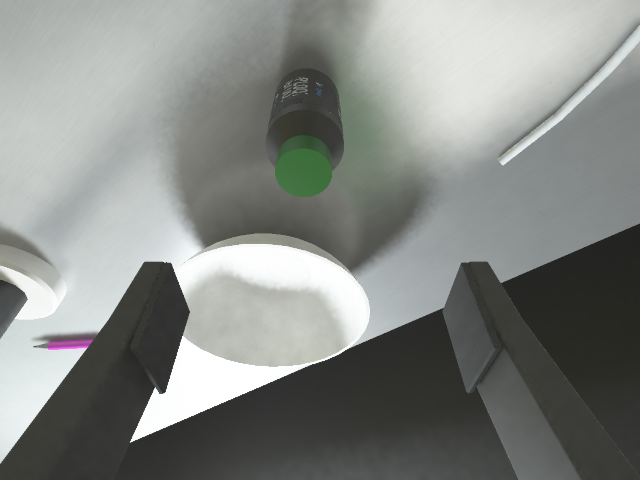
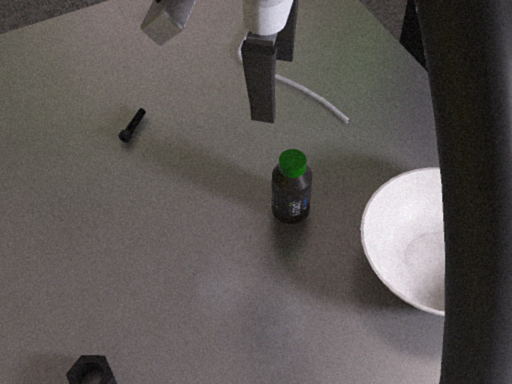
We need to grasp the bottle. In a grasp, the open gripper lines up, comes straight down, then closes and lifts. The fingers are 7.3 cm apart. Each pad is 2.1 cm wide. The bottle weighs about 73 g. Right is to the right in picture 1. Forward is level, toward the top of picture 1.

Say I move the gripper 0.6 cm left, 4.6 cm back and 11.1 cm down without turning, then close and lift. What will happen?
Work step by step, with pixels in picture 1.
Open fingertips: (242, 189) and (370, 189)
Their height above the table: 6.5 cm
Way in: clear.
The fingers overlap it by 2.0 cm from their tips.
They meet a corner or a slope.
That's too steep for friction to hold.
Answer: It slips out as the fingers close.

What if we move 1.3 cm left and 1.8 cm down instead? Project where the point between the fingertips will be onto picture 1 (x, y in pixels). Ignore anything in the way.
(273, 242)

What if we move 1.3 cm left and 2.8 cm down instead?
(278, 222)

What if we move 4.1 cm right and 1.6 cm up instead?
(485, 338)

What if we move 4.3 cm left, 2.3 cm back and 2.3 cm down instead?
(196, 280)

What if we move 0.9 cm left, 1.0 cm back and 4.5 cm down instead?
(293, 213)

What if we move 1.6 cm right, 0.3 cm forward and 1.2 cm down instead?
(371, 248)

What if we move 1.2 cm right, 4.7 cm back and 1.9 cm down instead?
(347, 325)

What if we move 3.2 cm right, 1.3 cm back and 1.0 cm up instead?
(434, 343)
